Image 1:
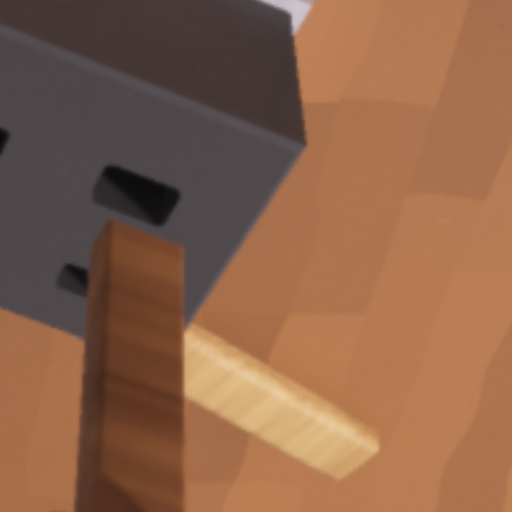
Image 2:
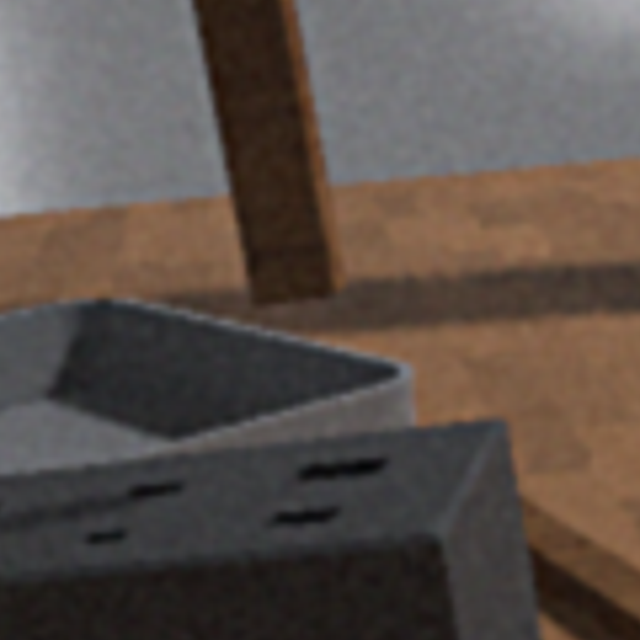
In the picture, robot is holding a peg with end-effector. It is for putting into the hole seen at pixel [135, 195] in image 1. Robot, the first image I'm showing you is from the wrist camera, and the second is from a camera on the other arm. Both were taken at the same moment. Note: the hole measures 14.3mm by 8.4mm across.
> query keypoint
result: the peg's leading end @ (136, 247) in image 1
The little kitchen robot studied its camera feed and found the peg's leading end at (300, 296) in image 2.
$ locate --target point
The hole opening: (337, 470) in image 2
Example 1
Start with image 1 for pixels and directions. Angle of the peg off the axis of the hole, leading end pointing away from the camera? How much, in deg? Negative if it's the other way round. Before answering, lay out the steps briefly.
Leading end at (136, 247)
50 mm back along its center line: (130, 476)
If it were straight, that would be at (131, 476)
The difference has a component of 0.0 px closer to the camera
At about 5.38 px/mm, that's 0.0 / 5.38 = 0.0 mm
Its tail end leans asin(0.0 / 50) = 0° that way
Answer: 0

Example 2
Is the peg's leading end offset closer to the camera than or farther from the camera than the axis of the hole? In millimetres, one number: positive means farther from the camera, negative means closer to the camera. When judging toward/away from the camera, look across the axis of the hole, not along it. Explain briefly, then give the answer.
Image 1: leading end at (136, 247), hole at (135, 195)
Image 2: leading end at (300, 296), hole at (337, 470)
Let g be the gap along the axis, d the offset away from image 1's camera, and s the offset to the right in image 1
s ≈ 0.4 mm
In image 1 it looks 7.9 mm out along the axis: 0.57 g + 0.82 d = 7.9
In image 2 it looks 25.5 mm out along the axis: 0.96 g - 0.27 d + 0.04 s = 25.5
Solving: g = 24.5 mm, d = -7.4 mm
Answer: -7.4

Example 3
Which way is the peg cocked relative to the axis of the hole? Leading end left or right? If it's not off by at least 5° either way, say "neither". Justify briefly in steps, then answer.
Leading end at (136, 247)
50 mm back along its center line: (130, 476)
If it were straight, that would be at (131, 476)
The difference has a component of 0.7 px left
At about 7.68 px/mm, that's 0.7 / 7.68 = 0.1 mm
Its tail end leans asin(0.1 / 50) = 0° that way
Answer: neither
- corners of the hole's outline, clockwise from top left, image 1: (107, 162), (184, 191), (162, 228), (86, 200)
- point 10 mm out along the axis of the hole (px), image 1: (134, 230)
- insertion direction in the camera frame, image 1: [0.10, -0.69, 0.72]
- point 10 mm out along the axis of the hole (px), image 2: (324, 403)
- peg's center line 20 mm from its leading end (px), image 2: (274, 158)
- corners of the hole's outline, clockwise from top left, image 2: (297, 466), (391, 456), (379, 474), (283, 484)
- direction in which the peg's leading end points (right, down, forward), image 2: [0.20, 0.94, 0.29]
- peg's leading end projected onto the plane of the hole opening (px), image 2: (331, 457)
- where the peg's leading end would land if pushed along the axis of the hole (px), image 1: (138, 159)
